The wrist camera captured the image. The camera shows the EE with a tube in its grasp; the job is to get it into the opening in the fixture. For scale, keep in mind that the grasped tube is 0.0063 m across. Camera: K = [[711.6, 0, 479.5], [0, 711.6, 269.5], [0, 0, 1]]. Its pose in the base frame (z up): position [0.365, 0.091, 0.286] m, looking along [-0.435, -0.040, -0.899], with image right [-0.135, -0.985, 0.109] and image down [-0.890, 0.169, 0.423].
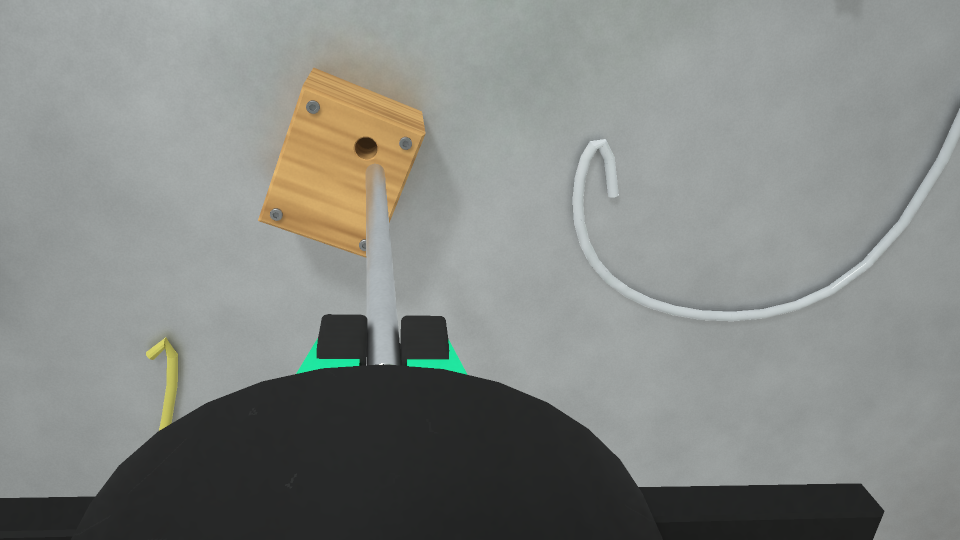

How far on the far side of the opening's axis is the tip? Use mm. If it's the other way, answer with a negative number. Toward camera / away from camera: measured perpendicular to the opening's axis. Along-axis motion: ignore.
+1.8

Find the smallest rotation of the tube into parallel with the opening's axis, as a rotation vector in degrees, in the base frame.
[-2, 0, 0]

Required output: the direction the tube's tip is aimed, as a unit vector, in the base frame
[0.01, 0.04, -1.00]

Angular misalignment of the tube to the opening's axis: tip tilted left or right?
left

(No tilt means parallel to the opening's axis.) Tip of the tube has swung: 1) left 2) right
1

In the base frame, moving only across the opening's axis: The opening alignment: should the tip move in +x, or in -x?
+x
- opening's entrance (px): [366, 148]
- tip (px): [375, 172]
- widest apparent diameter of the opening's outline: 23 px
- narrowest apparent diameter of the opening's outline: 22 px
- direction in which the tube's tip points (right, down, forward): [-0.15, -0.42, 0.89]
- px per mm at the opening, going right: 2.9
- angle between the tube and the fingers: 2°
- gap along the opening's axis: 21.3 mm
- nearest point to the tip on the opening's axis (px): [364, 166]
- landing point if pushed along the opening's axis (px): [376, 154]
